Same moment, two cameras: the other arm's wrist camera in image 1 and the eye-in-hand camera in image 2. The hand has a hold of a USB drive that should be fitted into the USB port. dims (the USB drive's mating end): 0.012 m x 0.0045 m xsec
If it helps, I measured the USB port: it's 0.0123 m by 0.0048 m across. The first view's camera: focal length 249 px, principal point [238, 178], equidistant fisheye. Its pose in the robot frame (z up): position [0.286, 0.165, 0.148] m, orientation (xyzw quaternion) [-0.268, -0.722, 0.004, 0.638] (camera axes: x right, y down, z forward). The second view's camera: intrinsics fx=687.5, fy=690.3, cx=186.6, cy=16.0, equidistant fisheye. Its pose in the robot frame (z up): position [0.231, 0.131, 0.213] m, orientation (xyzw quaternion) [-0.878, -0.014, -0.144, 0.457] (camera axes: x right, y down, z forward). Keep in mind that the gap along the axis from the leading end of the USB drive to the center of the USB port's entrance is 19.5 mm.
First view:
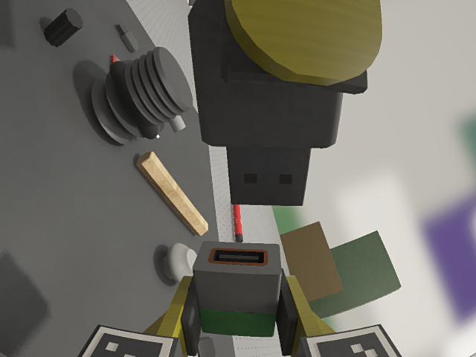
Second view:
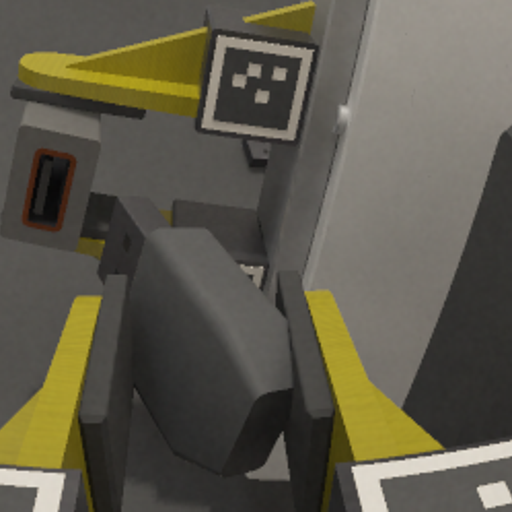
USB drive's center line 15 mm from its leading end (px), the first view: [269, 114]
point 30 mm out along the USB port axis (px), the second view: [33, 307]
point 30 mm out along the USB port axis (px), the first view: [237, 129]
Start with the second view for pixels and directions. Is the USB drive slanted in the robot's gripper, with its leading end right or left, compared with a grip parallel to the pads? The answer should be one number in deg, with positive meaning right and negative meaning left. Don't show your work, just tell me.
-25.4
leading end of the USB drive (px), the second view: [121, 235]
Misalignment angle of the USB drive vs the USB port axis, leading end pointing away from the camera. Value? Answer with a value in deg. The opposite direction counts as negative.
-3.5
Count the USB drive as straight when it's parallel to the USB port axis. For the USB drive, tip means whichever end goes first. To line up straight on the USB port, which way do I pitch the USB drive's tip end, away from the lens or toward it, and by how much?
Away from the lens, 3.5°
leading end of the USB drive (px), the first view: [267, 197]
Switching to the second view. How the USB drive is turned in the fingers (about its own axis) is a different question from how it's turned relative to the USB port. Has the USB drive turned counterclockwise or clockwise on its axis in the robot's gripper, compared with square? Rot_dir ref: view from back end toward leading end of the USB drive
clockwise
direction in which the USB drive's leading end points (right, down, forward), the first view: [0.05, 0.80, 0.60]
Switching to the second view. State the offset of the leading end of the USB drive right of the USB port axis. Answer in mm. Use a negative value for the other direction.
10.5
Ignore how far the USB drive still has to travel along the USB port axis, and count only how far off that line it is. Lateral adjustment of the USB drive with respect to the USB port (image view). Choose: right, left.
Left
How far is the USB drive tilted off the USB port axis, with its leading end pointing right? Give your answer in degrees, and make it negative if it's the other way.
-18.8
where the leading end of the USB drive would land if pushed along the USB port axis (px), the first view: [263, 284]
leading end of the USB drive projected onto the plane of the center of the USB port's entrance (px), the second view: [117, 170]
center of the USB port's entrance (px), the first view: [238, 256]
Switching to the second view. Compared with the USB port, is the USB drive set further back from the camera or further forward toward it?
Further forward
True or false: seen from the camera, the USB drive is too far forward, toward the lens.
True
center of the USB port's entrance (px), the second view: [48, 191]
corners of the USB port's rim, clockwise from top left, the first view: [215, 249], [264, 251], [264, 263], [211, 260]
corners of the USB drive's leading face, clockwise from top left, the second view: [116, 194], [149, 195], [127, 273], [95, 273]
